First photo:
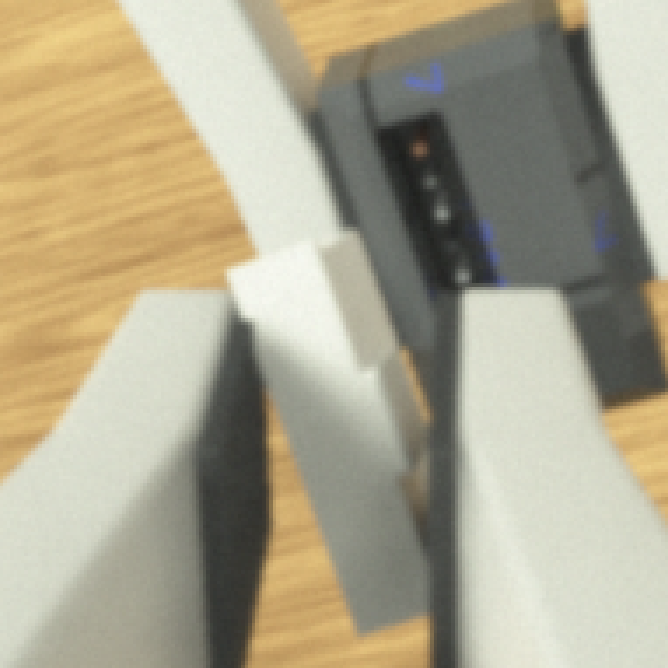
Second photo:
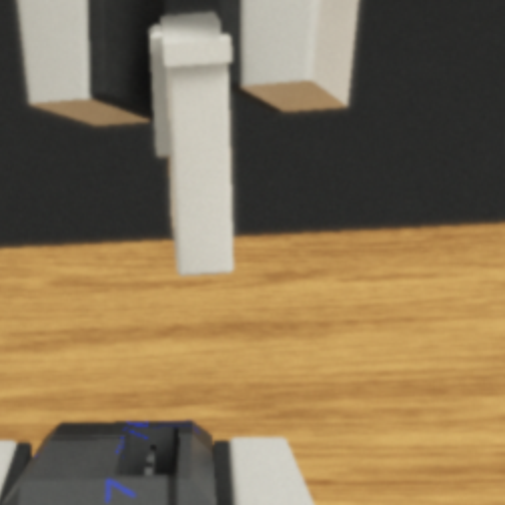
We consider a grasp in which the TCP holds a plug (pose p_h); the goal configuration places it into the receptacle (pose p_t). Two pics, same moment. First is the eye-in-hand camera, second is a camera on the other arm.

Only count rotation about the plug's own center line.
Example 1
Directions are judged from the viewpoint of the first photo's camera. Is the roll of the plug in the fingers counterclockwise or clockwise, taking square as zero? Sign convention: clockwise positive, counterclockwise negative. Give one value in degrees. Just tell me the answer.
-19.3
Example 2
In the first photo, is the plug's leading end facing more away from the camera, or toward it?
Away
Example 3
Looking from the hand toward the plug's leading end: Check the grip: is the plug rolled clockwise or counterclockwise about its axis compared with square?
Counterclockwise
